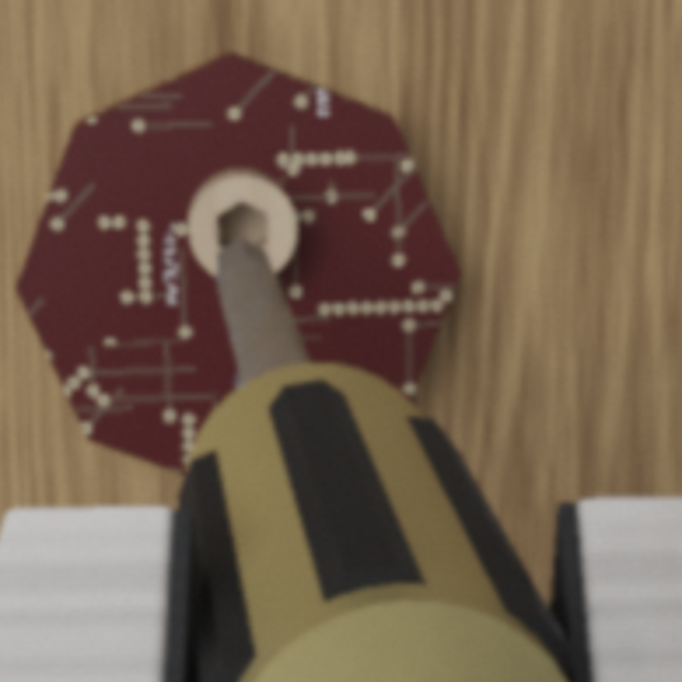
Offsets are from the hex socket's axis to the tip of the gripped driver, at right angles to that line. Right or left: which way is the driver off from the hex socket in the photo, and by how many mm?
Left, 0.9 mm
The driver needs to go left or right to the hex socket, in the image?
Right
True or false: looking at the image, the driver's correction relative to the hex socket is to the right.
True
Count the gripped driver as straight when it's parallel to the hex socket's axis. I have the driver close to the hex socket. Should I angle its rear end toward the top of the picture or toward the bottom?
Top
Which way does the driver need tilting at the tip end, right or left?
Right
